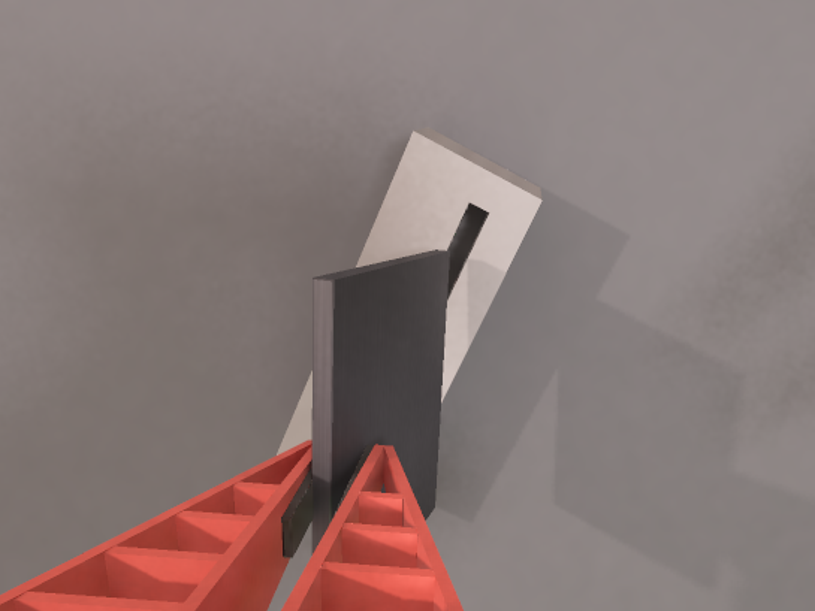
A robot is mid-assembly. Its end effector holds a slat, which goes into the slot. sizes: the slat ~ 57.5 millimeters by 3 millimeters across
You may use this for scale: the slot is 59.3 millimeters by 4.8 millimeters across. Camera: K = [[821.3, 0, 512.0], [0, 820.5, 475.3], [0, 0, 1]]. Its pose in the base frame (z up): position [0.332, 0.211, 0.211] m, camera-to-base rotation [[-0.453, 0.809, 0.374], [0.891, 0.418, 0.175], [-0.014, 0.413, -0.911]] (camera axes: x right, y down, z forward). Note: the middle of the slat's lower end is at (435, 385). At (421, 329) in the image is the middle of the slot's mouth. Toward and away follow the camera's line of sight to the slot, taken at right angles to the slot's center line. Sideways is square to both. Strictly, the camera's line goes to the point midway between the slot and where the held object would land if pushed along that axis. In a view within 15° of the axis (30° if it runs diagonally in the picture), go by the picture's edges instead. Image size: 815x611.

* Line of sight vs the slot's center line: 16°
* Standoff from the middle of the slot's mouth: 1.02 cm
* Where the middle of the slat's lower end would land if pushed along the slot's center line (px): (440, 371)
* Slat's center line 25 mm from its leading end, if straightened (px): (422, 425)
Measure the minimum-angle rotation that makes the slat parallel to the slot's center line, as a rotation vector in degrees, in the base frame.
[-10, 1, 0]
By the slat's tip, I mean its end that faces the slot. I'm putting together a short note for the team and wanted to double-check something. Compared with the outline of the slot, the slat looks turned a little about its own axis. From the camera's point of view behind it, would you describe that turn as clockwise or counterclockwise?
Counterclockwise
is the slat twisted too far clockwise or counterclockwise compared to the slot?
counterclockwise
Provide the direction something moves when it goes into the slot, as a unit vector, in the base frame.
[0.00, 0.00, -1.00]
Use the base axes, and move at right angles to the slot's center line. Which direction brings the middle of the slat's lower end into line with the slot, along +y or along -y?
-y
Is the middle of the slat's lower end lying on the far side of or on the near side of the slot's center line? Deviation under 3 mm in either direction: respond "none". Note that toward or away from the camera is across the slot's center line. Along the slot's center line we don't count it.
Far side
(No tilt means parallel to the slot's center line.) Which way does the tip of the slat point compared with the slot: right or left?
Right
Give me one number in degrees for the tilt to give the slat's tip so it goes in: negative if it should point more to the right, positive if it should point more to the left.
+10°
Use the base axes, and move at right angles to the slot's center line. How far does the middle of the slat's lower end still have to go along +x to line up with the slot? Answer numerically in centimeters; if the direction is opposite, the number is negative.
-0.70
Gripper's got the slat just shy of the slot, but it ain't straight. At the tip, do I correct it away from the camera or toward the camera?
Toward
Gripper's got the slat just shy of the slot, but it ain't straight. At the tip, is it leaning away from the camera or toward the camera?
Away
